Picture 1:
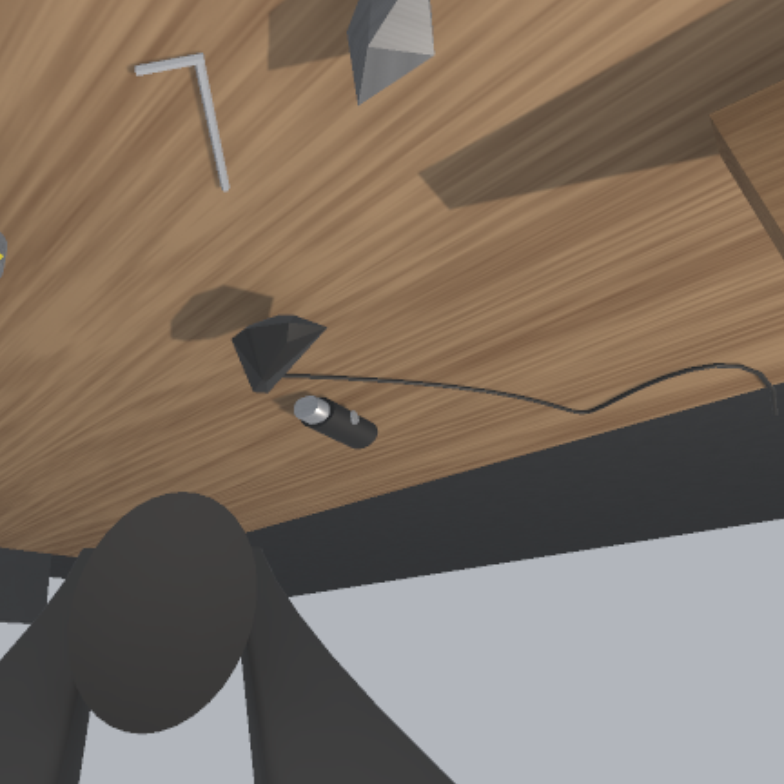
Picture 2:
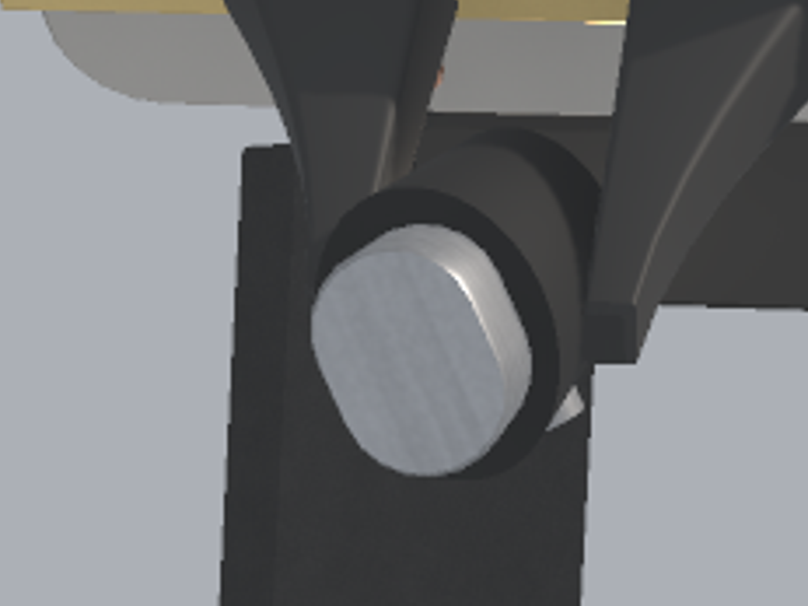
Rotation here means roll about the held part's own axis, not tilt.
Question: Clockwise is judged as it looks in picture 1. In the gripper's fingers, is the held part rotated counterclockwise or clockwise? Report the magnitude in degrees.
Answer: Clockwise, 26°

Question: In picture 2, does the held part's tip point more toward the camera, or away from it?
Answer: Toward

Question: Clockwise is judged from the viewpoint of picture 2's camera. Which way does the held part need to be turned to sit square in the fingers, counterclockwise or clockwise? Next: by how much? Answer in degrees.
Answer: Clockwise, 26°

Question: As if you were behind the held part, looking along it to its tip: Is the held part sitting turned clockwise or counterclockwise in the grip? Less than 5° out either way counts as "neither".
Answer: Clockwise
